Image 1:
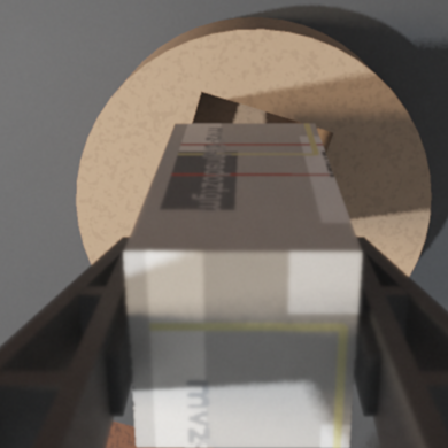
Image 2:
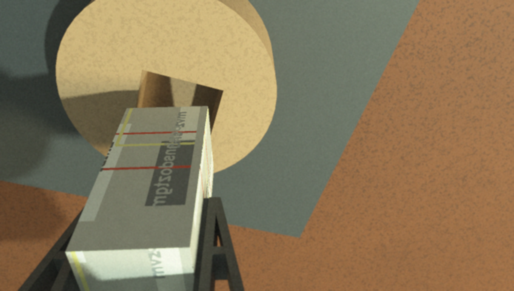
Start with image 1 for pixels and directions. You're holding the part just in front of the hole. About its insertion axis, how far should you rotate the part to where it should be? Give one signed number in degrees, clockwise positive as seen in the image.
+18°
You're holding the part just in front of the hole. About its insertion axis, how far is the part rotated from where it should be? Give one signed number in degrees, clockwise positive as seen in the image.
-18°
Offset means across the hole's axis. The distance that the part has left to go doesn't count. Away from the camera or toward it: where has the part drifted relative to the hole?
Toward it
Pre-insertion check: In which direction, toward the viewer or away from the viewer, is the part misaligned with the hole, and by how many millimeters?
Toward the viewer, 2 mm
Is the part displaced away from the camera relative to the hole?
No
